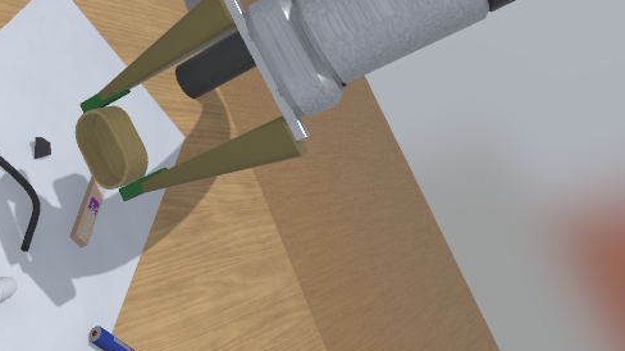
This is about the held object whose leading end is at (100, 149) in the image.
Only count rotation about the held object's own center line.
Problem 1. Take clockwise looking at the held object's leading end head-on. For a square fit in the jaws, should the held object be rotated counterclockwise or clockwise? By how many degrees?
Clockwise, 4°
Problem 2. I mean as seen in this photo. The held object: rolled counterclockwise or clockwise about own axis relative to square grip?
Counterclockwise
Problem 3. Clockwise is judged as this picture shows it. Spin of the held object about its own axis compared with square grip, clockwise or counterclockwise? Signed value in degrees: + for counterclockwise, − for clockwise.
4
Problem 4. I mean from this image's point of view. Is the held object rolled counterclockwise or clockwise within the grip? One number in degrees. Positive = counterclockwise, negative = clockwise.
4
